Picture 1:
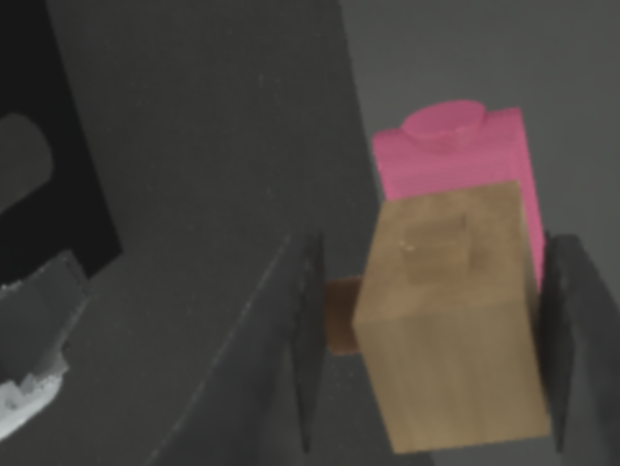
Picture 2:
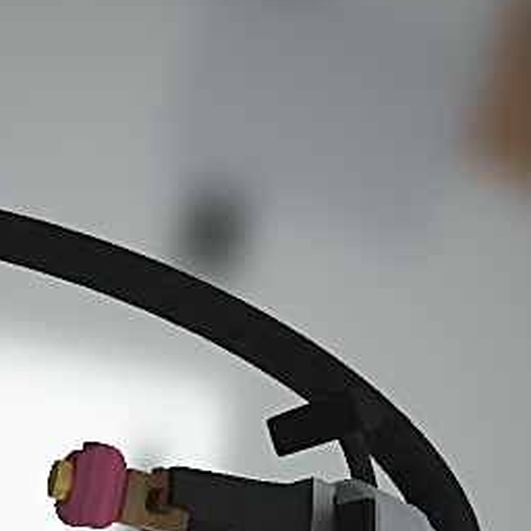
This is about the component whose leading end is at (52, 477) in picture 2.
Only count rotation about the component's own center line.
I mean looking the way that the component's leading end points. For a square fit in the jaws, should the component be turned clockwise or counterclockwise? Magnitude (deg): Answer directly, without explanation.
12° clockwise
